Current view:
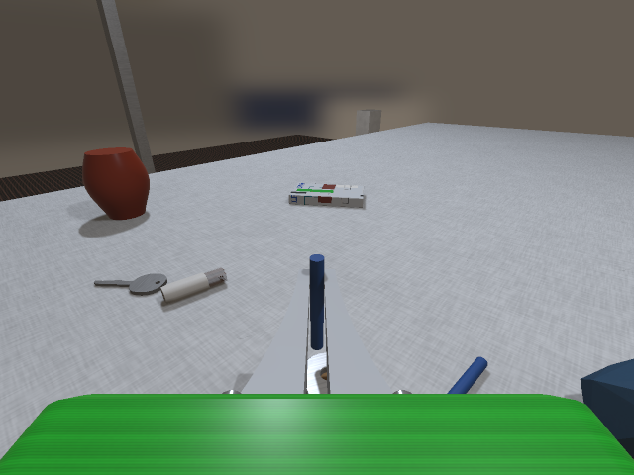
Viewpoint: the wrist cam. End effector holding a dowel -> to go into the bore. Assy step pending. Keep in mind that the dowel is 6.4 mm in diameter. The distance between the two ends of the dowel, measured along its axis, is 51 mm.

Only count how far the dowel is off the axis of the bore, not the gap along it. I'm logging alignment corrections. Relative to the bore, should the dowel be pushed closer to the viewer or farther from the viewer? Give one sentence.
It should be pushed closer to the viewer.
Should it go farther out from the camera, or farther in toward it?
Farther in toward the camera, 7.0 mm.
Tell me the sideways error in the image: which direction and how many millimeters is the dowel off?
Left, 5.7 mm
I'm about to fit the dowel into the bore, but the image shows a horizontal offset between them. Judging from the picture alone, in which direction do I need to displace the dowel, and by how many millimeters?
Right, 5.7 mm.
